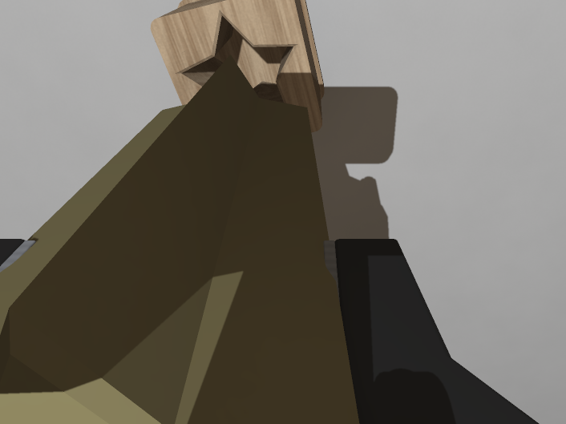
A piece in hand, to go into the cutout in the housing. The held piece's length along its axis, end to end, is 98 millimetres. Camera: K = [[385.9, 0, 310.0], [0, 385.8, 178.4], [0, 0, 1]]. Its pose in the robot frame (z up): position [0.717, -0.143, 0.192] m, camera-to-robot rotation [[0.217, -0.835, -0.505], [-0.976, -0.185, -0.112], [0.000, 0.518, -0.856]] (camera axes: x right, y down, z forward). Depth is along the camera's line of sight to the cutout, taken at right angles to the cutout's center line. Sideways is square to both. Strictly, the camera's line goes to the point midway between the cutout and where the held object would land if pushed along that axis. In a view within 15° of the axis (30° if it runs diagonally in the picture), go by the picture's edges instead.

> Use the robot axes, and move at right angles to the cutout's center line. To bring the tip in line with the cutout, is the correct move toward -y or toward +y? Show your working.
Move to the right ≈ -5.5 mm, along [-0.26, -0.97, 0.00]
Move further from the camera ≈ -3.3 mm, along [-0.97, 0.26, 0.00]
y: -5.5 × -0.97 + -3.3 × 0.26 = 4.5 mm
=> +y
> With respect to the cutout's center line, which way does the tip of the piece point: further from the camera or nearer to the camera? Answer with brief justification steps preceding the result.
Tip at [237, 129]
50 mm back along its center line: [207, 214]
If it were straight, that would be at [197, 232]
The difference has a component of 20.2 px nearer to the camera
At about 4.0 px/mm, that's 20.2 / 4.0 = 5.0 mm
Its back end leans asin(5.0 / 50) = 6° that way, so its tip points further from the camera
=> Further
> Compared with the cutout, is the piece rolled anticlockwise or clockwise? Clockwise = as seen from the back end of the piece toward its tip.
Clockwise
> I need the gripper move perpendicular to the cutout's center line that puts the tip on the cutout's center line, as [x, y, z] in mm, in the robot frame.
[4.6, 4.5, 0.0]
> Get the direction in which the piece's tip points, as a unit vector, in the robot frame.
[-0.10, 0.03, -0.99]
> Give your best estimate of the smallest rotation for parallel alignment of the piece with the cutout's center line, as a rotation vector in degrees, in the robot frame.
[-2, -6, 0]
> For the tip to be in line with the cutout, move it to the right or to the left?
Left
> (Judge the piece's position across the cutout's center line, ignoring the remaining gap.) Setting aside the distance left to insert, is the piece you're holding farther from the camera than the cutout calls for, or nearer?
Farther
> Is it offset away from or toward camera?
Away
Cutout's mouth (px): [242, 79]
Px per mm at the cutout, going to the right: 2.8
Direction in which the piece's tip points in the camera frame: [-0.05, -0.44, 0.90]
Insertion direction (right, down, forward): [0.00, -0.52, 0.86]
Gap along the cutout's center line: 33.9 mm
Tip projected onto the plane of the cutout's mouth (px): [252, 93]
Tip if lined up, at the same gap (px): [224, 112]
